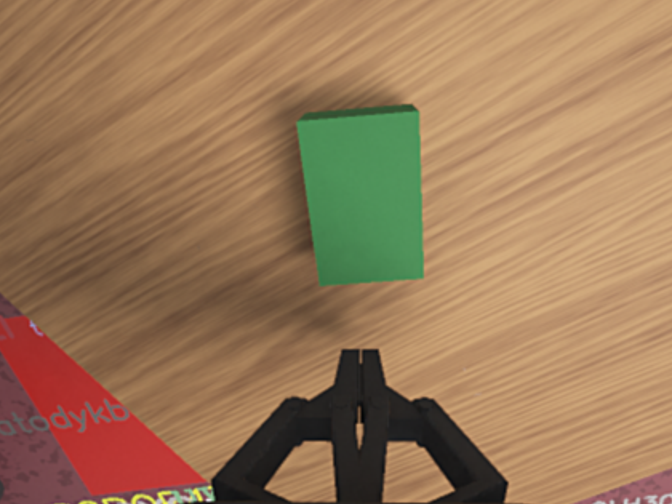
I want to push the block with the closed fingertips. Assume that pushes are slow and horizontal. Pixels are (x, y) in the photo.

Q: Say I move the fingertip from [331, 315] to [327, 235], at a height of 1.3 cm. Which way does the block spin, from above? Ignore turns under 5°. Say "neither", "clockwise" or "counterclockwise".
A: clockwise
